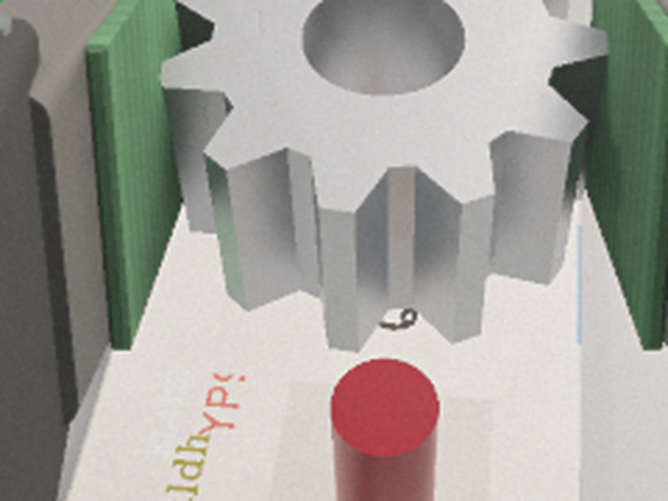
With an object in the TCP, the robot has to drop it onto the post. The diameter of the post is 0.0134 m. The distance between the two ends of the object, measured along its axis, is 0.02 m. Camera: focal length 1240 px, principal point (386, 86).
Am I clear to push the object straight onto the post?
Yes. It's lined up and straight, so guide it straight on.
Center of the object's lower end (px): (384, 182)
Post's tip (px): (384, 405)
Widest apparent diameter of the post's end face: 109 px
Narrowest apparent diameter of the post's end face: 98 px
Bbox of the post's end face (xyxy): [330, 358, 439, 456]
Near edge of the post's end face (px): (384, 456)
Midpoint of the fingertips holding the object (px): (386, 63)
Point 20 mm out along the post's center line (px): (384, 313)
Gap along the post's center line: 42.3 mm
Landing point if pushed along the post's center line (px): (384, 403)
